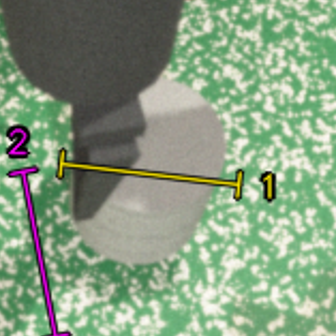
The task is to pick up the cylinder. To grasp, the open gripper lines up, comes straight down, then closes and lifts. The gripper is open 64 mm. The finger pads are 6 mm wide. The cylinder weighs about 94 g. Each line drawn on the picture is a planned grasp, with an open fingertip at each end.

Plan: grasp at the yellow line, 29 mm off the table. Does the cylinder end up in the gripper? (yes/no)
yes
